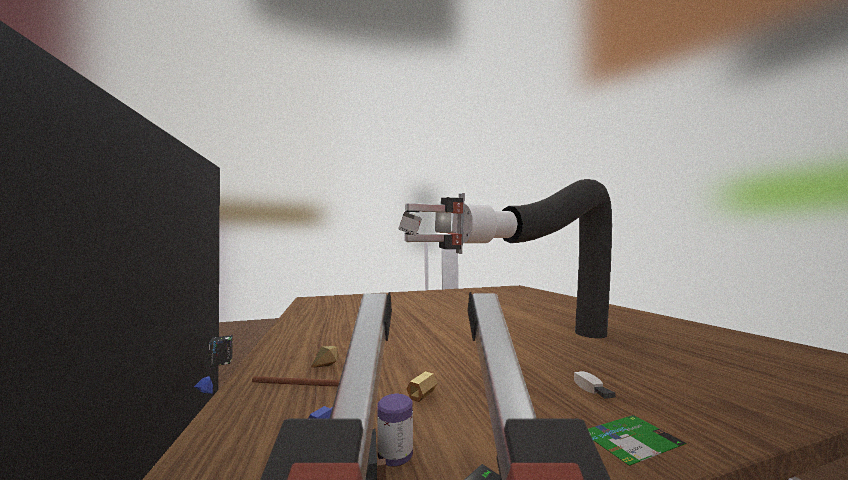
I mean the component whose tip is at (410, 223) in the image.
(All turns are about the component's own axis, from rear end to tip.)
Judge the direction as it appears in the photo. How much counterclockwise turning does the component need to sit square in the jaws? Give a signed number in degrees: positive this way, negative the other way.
18
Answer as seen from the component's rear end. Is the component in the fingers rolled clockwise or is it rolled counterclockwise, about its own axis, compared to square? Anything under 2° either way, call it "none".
Counterclockwise
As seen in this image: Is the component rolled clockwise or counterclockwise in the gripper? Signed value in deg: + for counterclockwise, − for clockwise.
-18
